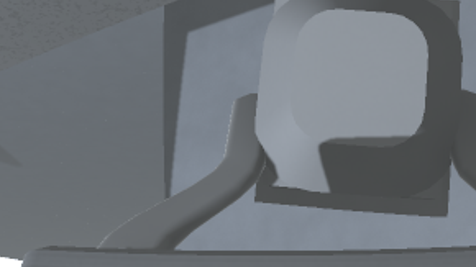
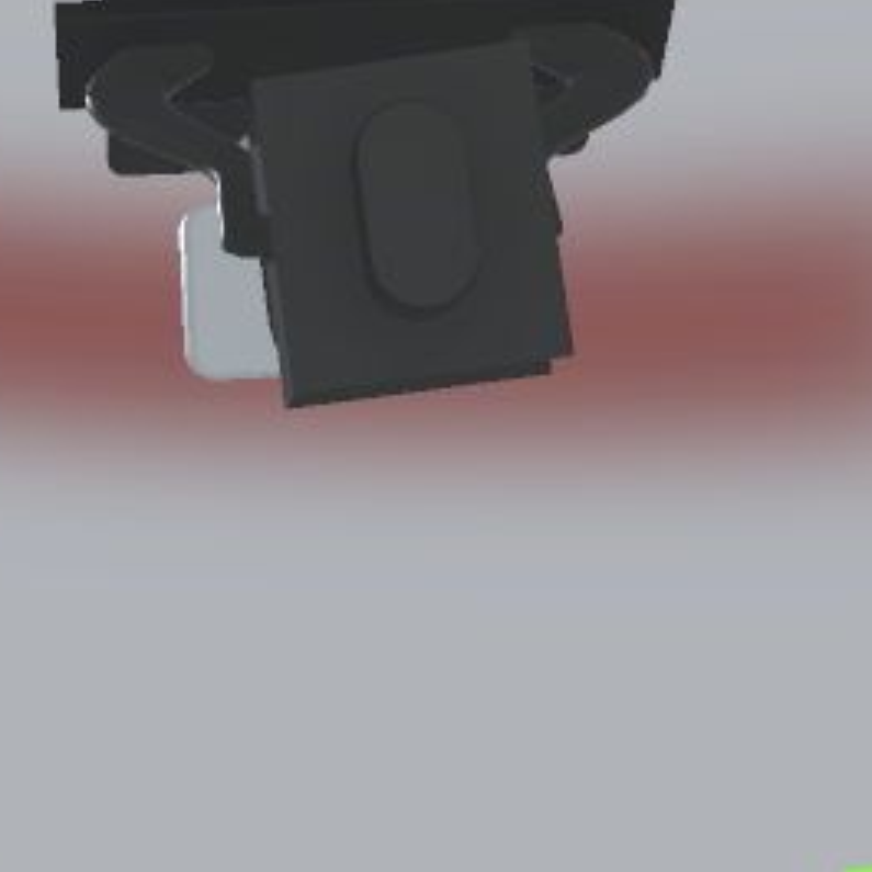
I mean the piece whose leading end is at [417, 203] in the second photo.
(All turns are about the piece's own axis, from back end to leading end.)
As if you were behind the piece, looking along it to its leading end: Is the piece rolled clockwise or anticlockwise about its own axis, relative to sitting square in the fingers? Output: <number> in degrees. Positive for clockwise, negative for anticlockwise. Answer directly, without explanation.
5.8

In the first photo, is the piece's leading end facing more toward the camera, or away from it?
Away
